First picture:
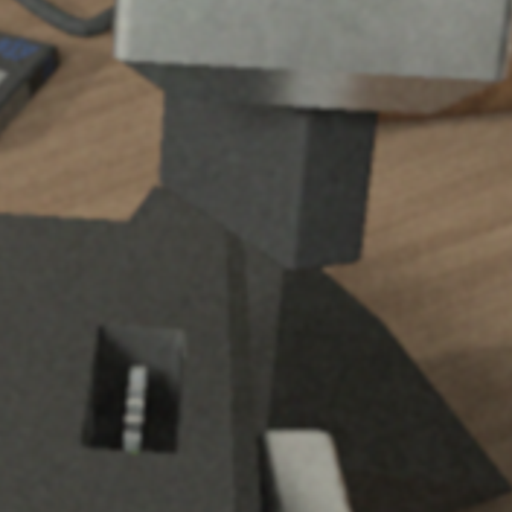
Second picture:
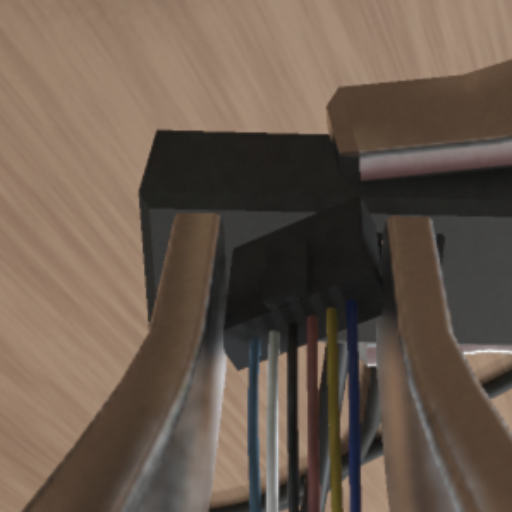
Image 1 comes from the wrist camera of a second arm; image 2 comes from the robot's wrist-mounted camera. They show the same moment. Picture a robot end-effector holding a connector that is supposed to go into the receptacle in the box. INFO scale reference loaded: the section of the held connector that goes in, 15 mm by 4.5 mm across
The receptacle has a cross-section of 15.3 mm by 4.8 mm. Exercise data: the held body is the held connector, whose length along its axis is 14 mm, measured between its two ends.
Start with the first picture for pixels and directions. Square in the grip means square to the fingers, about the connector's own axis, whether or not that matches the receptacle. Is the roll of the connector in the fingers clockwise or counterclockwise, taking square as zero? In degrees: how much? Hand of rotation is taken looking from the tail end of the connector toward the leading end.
counterclockwise, 28°
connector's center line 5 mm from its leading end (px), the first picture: x=261, y=133
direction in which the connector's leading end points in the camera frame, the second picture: [-0.02, -0.52, 0.85]
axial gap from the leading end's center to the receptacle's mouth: 6.2 mm
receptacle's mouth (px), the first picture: x=136, y=383
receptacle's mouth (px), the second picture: x=376, y=249
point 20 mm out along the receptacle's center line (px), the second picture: x=388, y=368
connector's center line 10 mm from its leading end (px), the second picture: x=303, y=295
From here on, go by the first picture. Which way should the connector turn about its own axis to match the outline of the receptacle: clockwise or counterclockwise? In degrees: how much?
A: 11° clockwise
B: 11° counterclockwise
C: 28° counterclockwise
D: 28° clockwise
D
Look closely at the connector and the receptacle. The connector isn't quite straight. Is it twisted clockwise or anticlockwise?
anticlockwise
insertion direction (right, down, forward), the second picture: [-0.02, -0.52, 0.85]
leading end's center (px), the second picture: x=304, y=237
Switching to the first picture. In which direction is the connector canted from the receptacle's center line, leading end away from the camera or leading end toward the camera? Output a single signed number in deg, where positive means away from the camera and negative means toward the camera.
0
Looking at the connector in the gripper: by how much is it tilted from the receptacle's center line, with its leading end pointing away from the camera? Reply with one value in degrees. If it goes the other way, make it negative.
0
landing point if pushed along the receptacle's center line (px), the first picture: x=244, y=327
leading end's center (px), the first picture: x=253, y=222
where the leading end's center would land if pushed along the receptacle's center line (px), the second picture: x=304, y=205
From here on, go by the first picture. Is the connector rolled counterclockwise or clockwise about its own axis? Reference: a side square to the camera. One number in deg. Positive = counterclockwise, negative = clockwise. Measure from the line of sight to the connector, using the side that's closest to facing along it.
31
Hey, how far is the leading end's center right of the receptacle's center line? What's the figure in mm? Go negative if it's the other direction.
5.6
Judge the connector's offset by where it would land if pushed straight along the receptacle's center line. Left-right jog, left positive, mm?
5.6 mm
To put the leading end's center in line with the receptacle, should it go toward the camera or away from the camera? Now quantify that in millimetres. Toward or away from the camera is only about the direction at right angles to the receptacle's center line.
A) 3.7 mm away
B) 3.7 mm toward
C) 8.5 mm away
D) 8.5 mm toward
D
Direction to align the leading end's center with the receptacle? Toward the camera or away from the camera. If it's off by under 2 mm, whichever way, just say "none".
toward
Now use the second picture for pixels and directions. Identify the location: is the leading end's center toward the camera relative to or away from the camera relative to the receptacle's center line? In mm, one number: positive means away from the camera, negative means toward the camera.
-6.4
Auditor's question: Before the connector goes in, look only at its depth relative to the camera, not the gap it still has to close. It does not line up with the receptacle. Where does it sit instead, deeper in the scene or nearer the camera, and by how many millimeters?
Nearer the camera, 6.4 mm
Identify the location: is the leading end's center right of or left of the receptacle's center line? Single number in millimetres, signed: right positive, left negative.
-7.9
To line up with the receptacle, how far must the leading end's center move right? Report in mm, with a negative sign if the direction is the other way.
7.9
